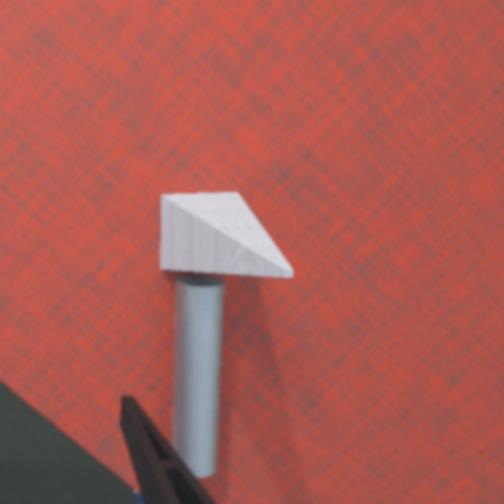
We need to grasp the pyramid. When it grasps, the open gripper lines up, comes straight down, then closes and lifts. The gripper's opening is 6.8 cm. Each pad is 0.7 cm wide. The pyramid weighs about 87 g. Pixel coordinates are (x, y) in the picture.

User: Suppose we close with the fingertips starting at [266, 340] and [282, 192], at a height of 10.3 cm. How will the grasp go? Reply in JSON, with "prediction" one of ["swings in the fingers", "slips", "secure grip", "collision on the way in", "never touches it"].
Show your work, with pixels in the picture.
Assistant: Way in: clear.
The fingers overlap it by 0.7 cm from their tips.
Width at the pads: 0.6 cm
Once gripped, the pads press on it about 10° from head-on.
Weight: about 87 g
Center of mass: [215, 239], 0.1 cm horizontally from the middle of where it's gripped
The pads can hold that.
Answer: {"prediction": "secure grip"}
